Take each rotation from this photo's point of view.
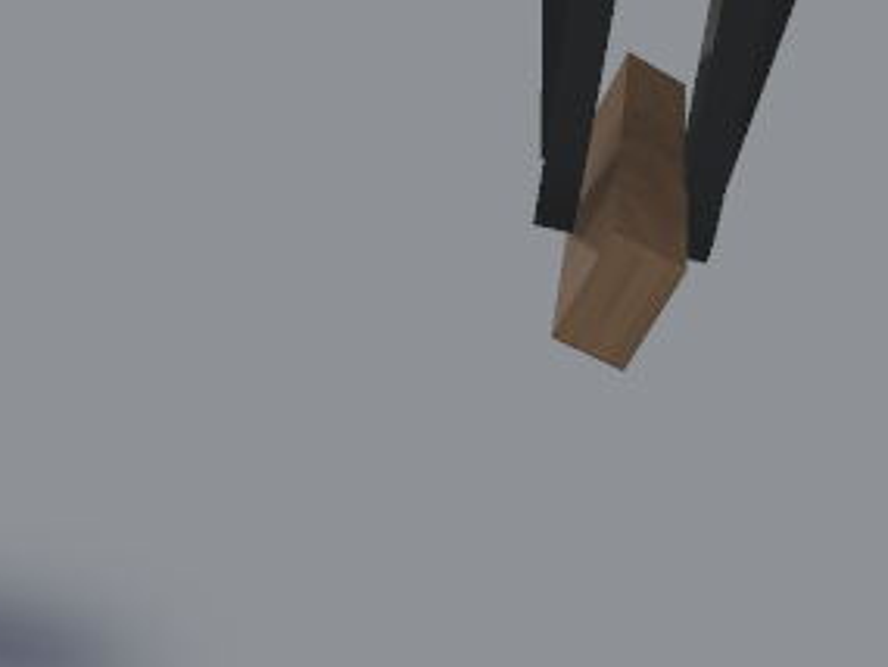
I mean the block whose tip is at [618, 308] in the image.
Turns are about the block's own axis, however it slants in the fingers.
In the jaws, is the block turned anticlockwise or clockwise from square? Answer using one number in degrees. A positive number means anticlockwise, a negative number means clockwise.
-16
